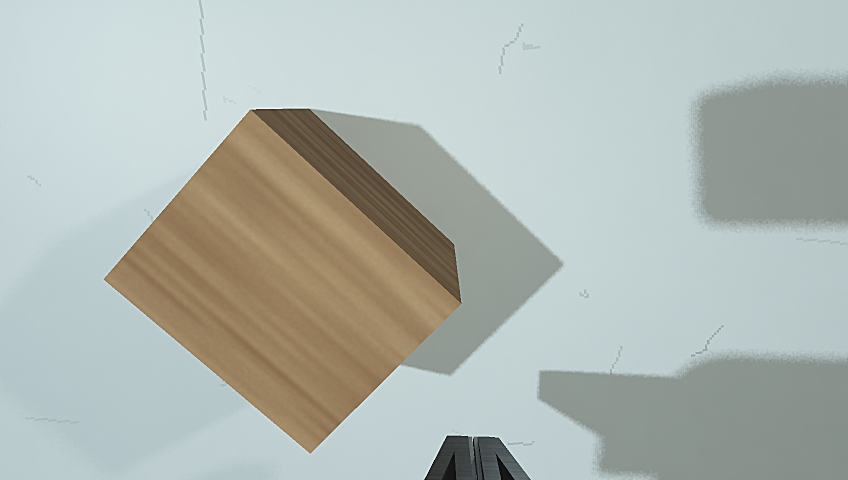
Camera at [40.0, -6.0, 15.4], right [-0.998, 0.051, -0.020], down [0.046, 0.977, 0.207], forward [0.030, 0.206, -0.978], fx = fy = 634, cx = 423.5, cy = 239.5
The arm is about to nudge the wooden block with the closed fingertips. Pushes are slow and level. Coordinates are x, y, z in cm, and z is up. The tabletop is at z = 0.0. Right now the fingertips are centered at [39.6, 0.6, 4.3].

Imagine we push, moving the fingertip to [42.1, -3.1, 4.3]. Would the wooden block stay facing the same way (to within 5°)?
No.

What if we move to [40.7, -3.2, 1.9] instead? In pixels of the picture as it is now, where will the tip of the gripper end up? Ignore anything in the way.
[409, 237]

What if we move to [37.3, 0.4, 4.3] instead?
[592, 440]

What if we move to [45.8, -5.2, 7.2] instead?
[2, 187]
